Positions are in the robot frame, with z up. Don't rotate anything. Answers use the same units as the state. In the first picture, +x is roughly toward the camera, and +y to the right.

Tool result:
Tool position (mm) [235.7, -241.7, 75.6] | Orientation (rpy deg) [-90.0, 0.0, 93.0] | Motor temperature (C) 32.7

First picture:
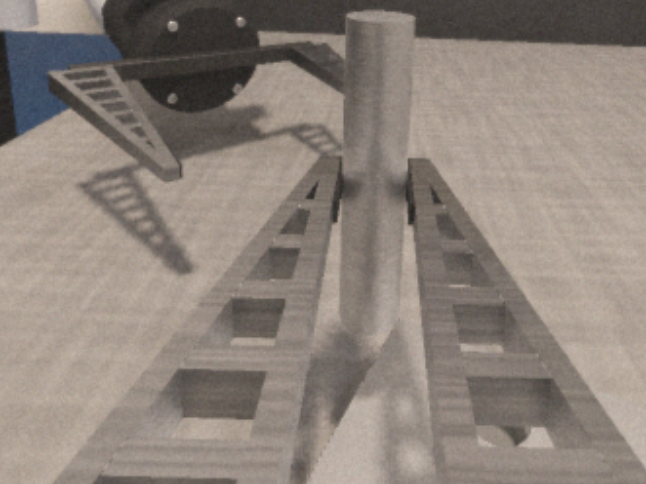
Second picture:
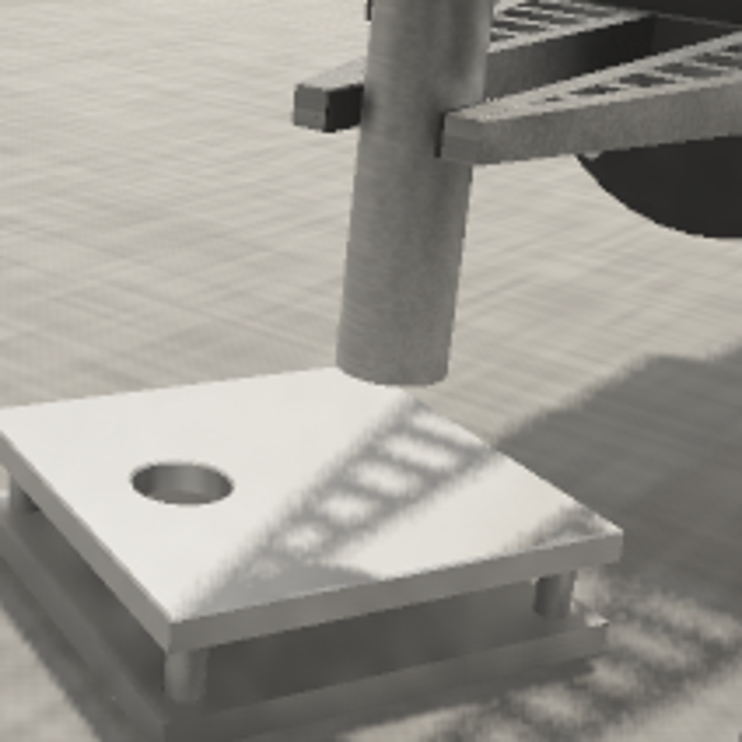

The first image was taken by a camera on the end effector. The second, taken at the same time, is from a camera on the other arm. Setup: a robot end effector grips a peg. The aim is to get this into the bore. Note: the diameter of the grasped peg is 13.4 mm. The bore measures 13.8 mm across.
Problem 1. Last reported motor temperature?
32.7 C
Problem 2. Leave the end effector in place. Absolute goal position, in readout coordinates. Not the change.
[235.7, -241.7, 75.6]
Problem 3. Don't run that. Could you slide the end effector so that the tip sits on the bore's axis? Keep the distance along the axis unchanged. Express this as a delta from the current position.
[-0.7, 30.8, 0.0]
